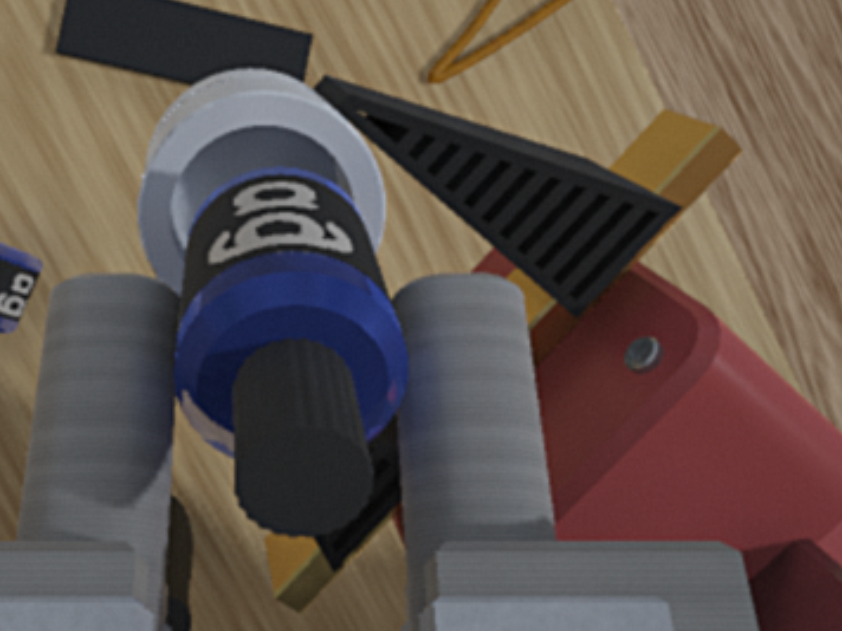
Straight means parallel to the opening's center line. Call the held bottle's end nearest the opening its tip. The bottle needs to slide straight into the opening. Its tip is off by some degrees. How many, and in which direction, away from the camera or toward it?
7 degrees, toward the camera.
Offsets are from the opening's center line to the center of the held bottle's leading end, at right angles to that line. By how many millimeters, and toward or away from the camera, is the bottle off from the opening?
2.0 mm away from the camera.
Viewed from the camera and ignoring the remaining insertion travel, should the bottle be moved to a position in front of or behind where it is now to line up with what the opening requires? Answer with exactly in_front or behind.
in_front
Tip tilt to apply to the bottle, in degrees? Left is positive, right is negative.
+5°
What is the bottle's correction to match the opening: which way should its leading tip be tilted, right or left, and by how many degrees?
Left, 5 degrees
